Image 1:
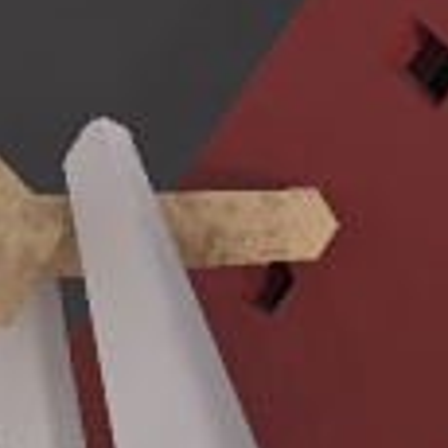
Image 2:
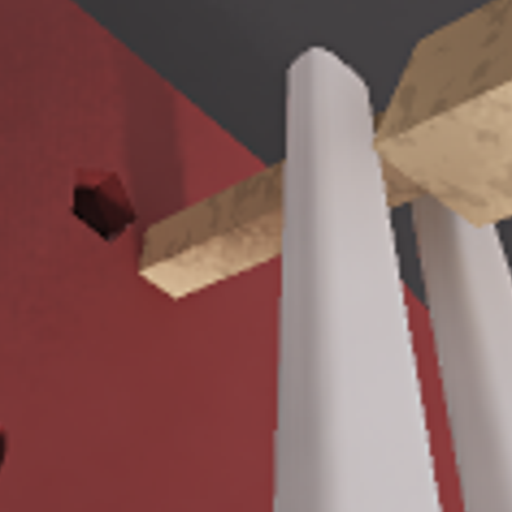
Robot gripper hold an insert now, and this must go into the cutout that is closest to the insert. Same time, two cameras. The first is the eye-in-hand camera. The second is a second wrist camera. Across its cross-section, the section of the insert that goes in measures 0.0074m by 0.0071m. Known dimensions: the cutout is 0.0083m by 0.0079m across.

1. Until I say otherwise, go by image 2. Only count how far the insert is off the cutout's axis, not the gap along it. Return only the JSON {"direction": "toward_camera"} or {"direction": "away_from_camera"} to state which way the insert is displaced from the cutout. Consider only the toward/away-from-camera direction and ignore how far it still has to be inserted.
{"direction": "away_from_camera"}
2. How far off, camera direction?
2.9 mm too far from the camera.
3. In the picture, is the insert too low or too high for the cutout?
It's too low in the picture.
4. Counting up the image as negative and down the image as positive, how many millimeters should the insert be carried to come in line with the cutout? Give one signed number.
-8.3 mm
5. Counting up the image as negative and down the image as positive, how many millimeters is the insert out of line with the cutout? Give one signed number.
+8.3 mm
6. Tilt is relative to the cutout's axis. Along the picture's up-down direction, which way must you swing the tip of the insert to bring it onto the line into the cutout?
Downward
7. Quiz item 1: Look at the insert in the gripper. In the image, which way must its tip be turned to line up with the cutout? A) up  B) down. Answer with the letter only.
B
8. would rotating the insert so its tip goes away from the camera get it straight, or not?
no
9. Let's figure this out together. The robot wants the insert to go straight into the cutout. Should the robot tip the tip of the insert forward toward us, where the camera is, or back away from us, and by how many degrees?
Forward toward us, 15.5 degrees.
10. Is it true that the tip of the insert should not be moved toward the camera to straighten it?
No
